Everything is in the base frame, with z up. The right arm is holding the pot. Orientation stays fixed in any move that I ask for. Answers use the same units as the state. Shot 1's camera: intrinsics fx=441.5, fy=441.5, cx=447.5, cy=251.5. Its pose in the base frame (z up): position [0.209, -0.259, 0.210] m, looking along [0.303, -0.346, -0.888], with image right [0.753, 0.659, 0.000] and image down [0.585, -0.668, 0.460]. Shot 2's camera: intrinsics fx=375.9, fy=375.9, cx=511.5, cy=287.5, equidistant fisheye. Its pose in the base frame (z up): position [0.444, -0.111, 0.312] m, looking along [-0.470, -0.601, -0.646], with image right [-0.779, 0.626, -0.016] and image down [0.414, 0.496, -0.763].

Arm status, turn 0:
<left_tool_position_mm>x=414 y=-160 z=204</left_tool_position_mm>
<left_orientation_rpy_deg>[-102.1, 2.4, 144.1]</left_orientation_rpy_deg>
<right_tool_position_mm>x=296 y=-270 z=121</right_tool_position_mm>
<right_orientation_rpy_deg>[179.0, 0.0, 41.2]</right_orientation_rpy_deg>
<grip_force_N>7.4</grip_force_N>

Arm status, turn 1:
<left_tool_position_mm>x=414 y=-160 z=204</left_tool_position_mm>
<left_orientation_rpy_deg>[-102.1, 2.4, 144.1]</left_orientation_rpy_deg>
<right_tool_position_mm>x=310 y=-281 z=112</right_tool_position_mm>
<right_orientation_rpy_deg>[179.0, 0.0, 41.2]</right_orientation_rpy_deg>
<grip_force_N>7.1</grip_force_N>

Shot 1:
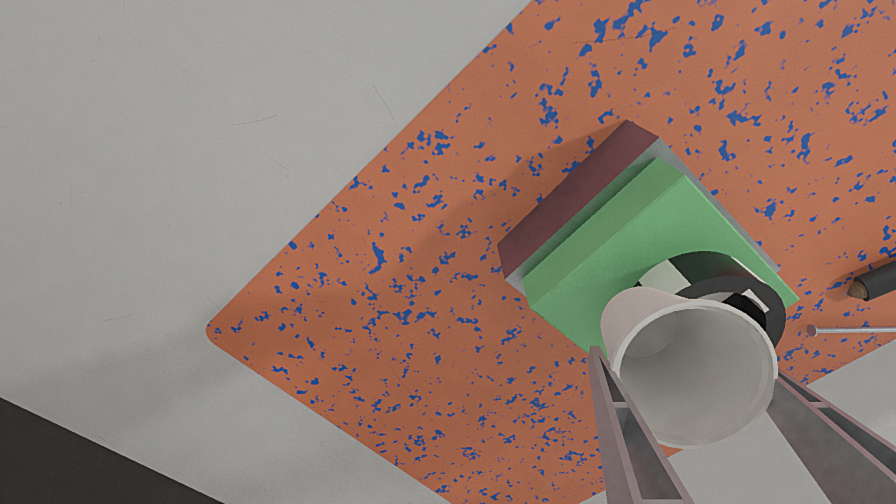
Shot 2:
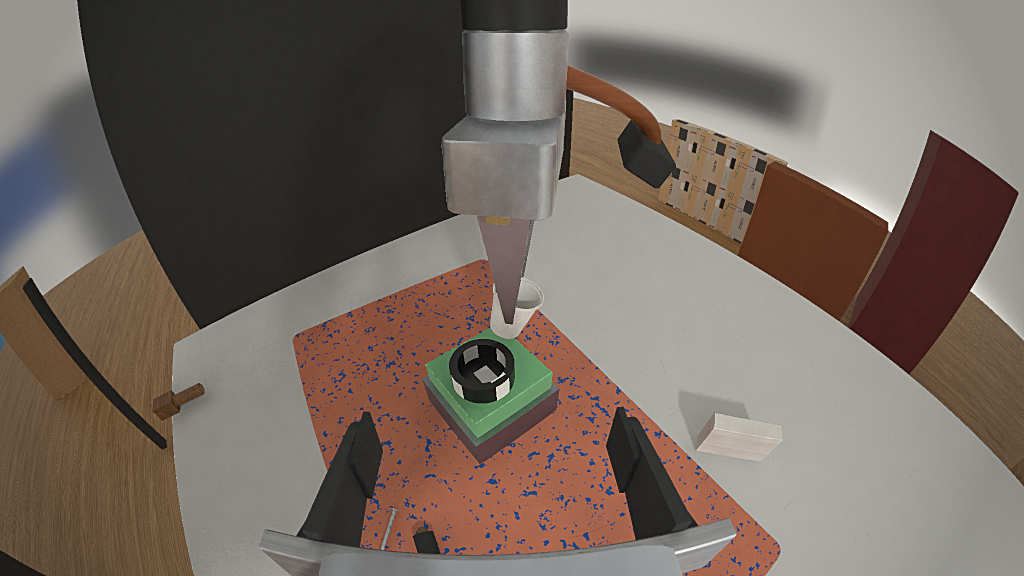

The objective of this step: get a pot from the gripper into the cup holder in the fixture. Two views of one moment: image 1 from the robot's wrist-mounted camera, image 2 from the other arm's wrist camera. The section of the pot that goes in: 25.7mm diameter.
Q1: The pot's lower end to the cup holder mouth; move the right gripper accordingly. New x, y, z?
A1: x=343 y=-269 z=103
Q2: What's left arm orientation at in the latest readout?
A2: [-102.1, 2.4, 144.1]
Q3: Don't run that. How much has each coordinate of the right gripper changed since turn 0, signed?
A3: x=14 y=-11 z=-9
